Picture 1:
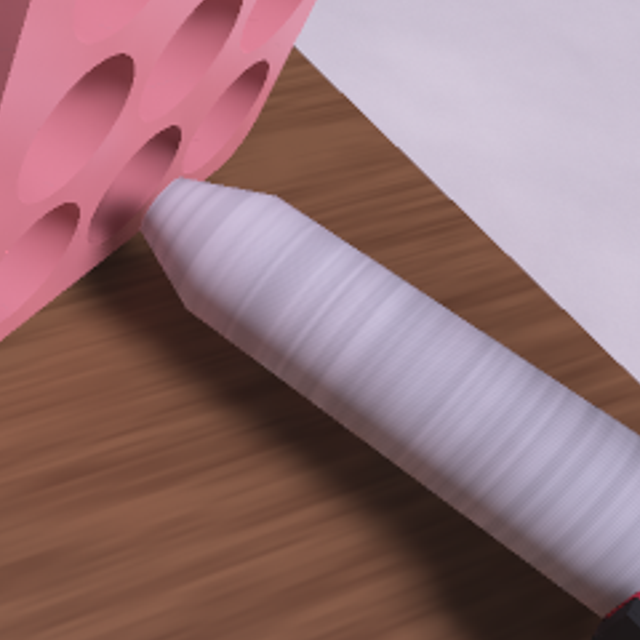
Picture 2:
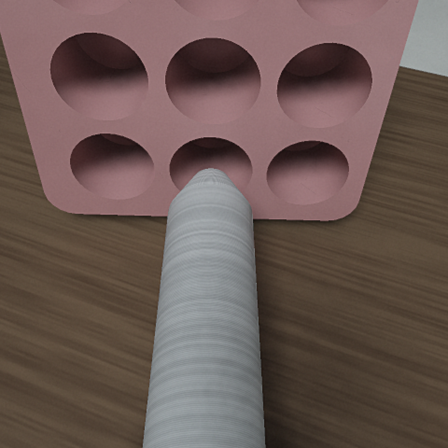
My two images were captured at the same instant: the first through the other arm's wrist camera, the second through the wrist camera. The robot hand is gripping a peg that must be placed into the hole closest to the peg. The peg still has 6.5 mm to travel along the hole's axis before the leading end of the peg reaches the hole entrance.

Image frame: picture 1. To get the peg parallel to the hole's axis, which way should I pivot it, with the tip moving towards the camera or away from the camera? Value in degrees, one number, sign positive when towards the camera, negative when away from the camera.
0

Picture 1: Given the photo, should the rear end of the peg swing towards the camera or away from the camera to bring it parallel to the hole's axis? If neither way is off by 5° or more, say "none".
none

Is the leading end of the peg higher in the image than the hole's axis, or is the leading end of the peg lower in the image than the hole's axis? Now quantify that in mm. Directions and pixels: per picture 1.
0.1 mm higher

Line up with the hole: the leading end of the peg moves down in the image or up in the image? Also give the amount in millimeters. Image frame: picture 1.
0.1 mm down
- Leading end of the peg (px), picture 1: (161, 204)
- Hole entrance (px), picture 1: (134, 186)
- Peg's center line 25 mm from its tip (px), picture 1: (270, 281)
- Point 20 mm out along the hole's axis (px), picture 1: (218, 245)
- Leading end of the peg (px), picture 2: (211, 183)
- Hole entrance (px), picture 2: (210, 171)
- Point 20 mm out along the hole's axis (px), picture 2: (209, 210)
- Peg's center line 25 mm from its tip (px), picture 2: (209, 235)
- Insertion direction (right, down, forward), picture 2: [-0.01, -0.72, 0.70]
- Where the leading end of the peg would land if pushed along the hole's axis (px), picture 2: (211, 171)
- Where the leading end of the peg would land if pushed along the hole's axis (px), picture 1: (135, 186)
